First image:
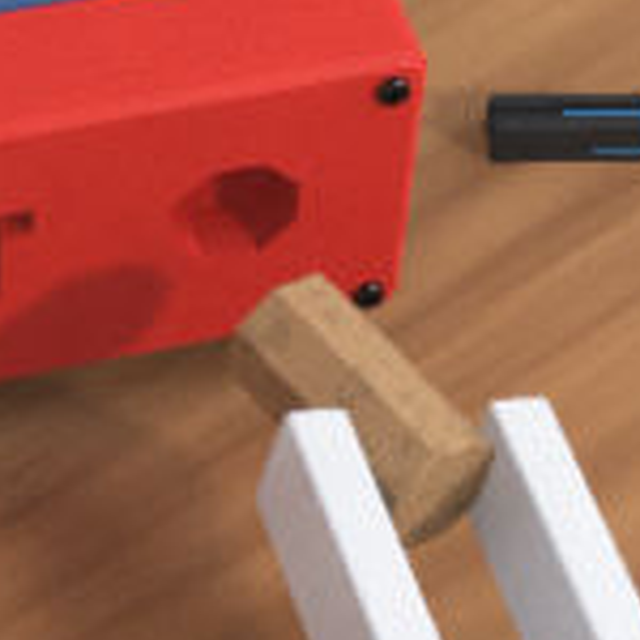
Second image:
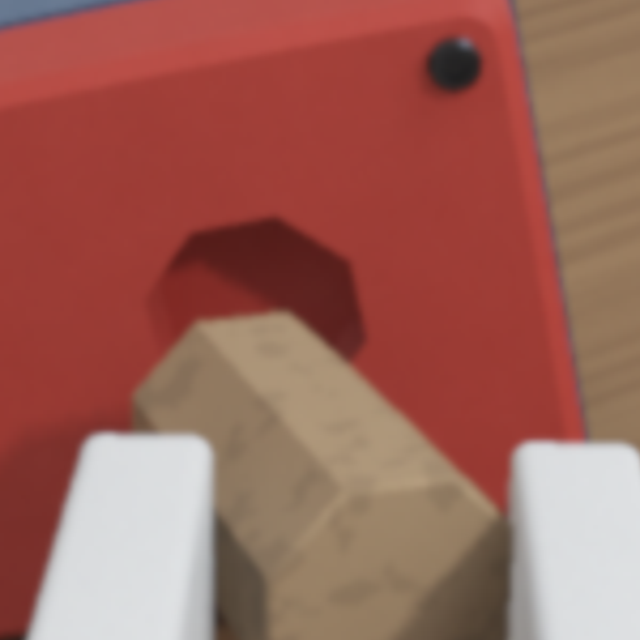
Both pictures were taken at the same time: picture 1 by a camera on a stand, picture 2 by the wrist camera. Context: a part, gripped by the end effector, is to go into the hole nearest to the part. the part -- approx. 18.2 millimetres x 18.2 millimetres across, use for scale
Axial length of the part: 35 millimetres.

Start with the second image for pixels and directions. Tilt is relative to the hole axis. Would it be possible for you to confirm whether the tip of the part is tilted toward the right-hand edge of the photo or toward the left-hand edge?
It is tilted toward the left-hand edge.

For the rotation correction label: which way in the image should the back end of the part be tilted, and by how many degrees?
Left, 20°

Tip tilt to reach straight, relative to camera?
7° toward the camera.
